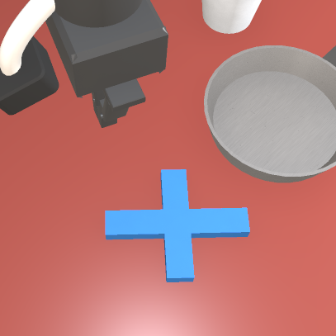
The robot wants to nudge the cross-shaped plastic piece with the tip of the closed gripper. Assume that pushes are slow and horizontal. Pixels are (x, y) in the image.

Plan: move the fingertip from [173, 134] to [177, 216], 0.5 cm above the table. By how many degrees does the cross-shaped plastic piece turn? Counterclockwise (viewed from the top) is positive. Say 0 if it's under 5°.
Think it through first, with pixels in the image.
In the image, it goes mostly down.
The center of mass is at [176, 223].
The push's line passes through the center of mass.
Pushing down, through the center of mass, slides it with almost no turn.
Answer: 0
